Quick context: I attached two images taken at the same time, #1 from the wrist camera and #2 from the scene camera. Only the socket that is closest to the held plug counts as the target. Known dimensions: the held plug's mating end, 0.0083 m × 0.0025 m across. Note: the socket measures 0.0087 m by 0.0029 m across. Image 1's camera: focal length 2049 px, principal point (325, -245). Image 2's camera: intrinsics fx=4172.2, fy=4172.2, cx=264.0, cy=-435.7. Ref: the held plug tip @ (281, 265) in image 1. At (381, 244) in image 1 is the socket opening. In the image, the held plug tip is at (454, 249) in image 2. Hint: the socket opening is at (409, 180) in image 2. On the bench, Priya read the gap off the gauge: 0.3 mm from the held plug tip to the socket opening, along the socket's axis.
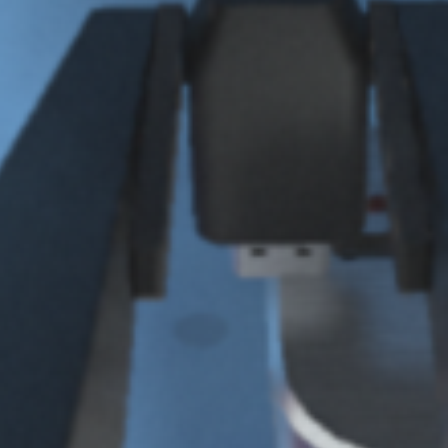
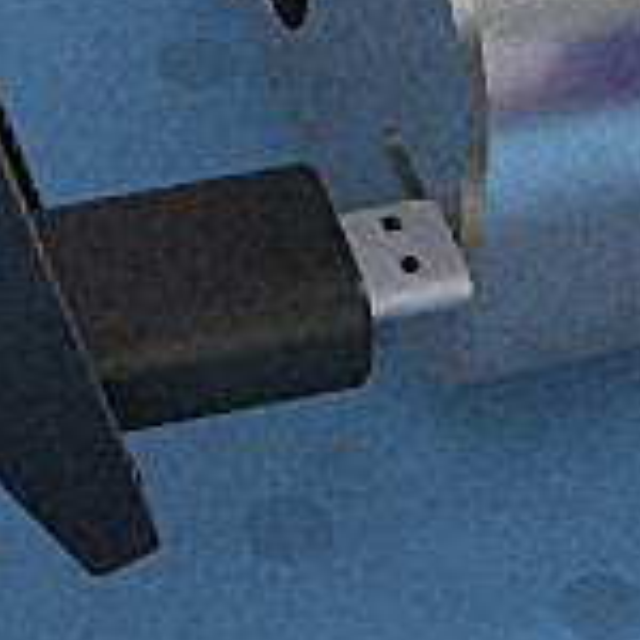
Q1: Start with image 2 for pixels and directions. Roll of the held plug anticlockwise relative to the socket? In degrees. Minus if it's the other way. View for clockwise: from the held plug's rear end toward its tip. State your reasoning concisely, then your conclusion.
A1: Across its tip, its midline runs from (453, 265) to (454, 233)
Matched to the socket, that would run from (453, 265) to (454, 233)
So it's rolled about 0°
Answer: 0
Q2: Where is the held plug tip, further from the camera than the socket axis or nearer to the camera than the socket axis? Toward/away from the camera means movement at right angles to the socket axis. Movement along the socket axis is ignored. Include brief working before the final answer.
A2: Image 2: tip at (454, 249), socket at (409, 180)
Image 1: tip at (281, 265), socket at (381, 244)
Let g be the gap along the axis, d the offset away from image 2's camera, and s the offset downward in image 2
s ≈ 4.5 mm
In image 2 it looks -1.8 mm out along the axis: 0.96 g + 0.27 d = -1.8
In image 1 it looks -8.5 mm across the axis (right is positive): 0.7 d - 0.71 s = -8.5
Solving: g = 0.3 mm, d = -7.6 mm
Answer: nearer
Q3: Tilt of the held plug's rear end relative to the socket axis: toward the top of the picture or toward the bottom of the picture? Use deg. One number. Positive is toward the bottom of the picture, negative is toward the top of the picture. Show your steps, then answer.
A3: Tip at (454, 249)
20 mm back along its center line: (123, 311)
If it were straight, that would be at (126, 318)
The difference has a component of 6.7 px toward the top of the picture
At about 17.62 px/mm, that's 6.7 / 17.62 = 0.4 mm
Its rear end leans asin(0.4 / 20) = 1° that way, so its tip points toward the bottom of the picture
Answer: -1
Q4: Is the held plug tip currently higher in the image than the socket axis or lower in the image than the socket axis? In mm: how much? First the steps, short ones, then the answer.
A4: Tip at (454, 249), socket at (409, 180)
Gap along the axis ≈ 0.3 mm
Pushed straight in, it lands at (458, 248)
Its miss has a component of 76.7 px toward the bottom of the picture
Scale that way ≈ 16.96 px/mm
Offset = 76.7 / 16.96 = 4.5 mm
Answer: lower, 4.5 mm
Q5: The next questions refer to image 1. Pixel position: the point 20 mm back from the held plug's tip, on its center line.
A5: (278, 102)
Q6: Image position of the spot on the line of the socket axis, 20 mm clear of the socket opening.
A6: (376, 83)
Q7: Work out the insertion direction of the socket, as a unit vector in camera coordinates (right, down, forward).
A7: [0.03, 0.79, 0.62]
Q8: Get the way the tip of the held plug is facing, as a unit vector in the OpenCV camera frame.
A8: [0.00, 0.79, 0.61]
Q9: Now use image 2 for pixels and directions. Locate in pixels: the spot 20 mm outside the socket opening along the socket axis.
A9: (91, 245)
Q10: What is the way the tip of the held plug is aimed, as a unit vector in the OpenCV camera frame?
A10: [0.96, -0.14, 0.23]
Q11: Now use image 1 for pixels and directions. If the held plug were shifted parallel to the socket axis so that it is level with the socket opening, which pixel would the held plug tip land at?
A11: (281, 267)
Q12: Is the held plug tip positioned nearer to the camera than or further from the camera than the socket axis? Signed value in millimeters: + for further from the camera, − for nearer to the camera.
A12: -1.9
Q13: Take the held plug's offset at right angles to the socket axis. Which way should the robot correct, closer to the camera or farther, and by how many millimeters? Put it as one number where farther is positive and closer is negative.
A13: +1.9 mm
